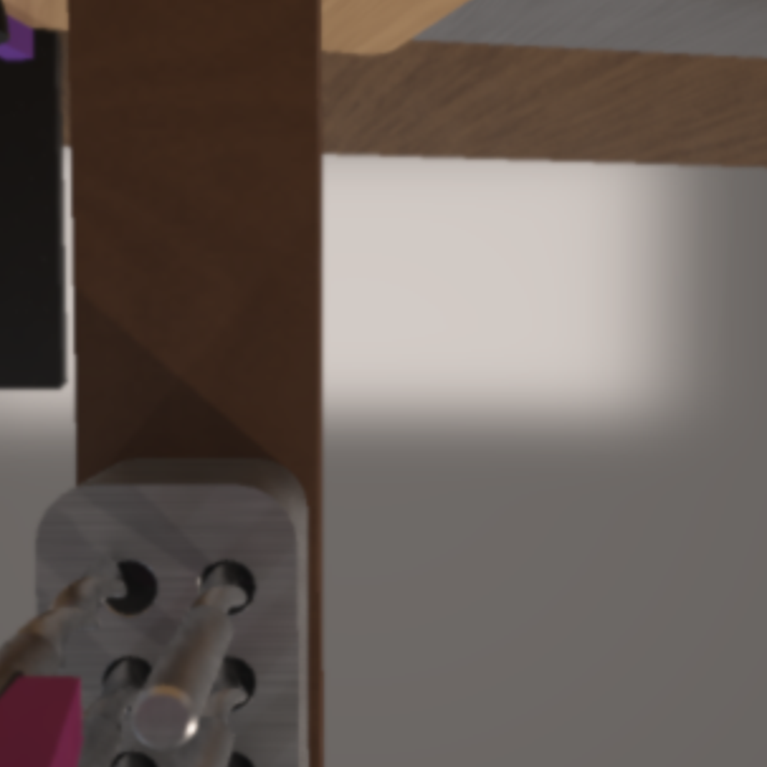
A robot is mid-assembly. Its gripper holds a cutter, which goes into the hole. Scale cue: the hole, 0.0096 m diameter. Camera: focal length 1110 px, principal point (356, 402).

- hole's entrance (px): (129, 588)
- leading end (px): (111, 576)
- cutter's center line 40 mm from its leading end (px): (44, 645)
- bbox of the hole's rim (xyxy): [101, 560, 156, 615]
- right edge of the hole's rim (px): (157, 588)
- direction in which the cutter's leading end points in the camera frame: [0.00, -0.07, 1.00]
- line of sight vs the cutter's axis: 18 degrees
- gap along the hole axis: 3 mm
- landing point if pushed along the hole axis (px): (115, 572)
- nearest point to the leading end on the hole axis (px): (125, 592)
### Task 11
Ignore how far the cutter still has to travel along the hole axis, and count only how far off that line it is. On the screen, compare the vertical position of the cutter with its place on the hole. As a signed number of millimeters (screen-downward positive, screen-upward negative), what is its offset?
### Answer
-3 mm
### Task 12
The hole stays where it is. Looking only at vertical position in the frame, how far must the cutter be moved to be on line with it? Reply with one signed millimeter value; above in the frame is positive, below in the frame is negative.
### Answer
-3 mm
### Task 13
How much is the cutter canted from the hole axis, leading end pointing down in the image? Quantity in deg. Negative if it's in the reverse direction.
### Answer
0
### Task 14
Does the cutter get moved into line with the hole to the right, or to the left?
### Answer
right
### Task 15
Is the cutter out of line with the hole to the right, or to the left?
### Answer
left
